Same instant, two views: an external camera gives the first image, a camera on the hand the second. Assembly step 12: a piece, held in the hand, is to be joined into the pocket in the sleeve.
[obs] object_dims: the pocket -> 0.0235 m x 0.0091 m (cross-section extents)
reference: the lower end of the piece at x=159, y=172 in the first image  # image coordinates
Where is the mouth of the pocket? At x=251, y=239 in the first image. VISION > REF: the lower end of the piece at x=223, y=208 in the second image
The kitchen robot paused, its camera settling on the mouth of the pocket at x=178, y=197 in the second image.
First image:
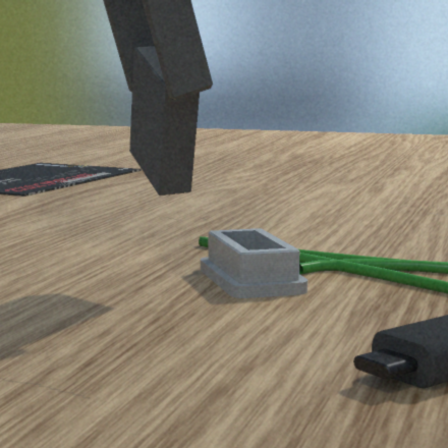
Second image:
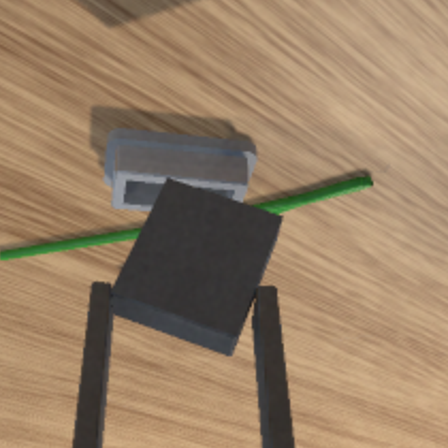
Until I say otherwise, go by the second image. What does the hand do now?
Tilt the piece's back end 20° right and 4° farther from the camera, pivoting on its leading end. Twist it 7° clockwise, as seen from its back end. Shift the piece 9.1 mm left and 19.8 mm farther from the camera. Then slide it straight in.
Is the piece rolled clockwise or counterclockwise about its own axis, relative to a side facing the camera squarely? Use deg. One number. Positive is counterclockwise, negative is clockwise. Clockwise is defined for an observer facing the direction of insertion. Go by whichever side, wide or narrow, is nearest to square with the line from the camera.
9
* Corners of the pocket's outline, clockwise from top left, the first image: x=220, y=231, x=255, y=230, x=286, y=248, x=248, y=250
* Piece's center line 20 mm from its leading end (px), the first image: x=164, y=92
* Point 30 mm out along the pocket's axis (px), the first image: x=253, y=111
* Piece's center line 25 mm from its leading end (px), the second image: x=174, y=319
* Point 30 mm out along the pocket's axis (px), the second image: x=176, y=321
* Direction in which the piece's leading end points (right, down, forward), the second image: [0.35, -0.81, 0.47]
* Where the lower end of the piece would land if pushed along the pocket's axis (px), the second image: x=222, y=139
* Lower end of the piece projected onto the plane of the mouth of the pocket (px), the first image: x=160, y=239
